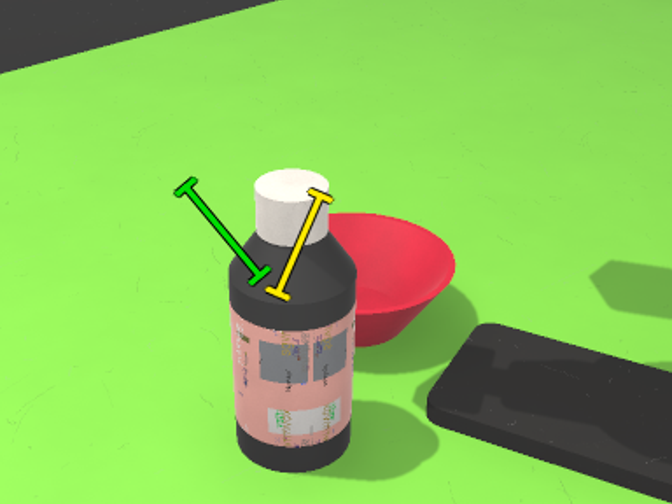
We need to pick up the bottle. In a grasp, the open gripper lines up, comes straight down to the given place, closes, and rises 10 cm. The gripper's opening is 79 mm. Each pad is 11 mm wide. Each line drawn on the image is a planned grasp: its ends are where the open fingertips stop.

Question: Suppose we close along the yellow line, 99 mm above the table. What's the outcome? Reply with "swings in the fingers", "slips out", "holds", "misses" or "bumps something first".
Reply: holds
